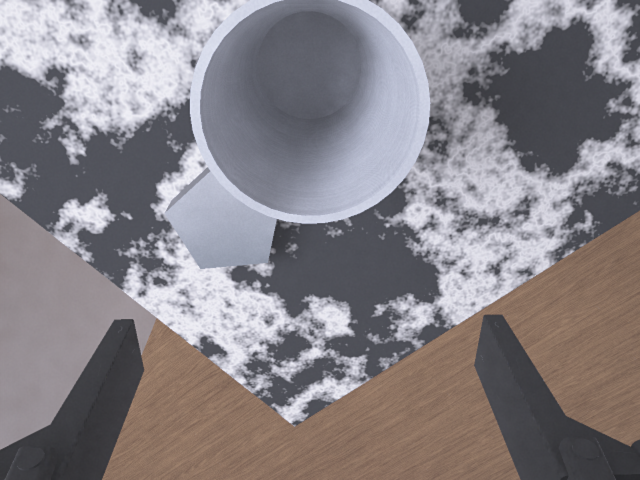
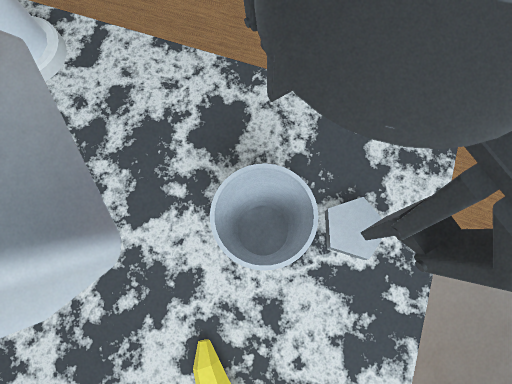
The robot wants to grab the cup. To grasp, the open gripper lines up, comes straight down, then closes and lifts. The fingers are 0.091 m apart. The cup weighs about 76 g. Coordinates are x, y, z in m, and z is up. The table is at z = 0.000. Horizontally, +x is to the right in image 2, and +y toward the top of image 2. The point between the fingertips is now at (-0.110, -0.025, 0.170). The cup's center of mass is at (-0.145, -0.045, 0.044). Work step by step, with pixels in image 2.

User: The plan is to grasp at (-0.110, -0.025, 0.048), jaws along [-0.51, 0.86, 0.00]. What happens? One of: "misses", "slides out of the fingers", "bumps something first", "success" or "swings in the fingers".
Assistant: Open fingertips: (274, 164) and (327, 244)
Their height above the table: 0.048 m
Way in: clear.
The fingers overlap it by 0.046 m from their tips.
They meet a corner or a slope.
That's too steep for friction to hold.
Answer: slides out of the fingers
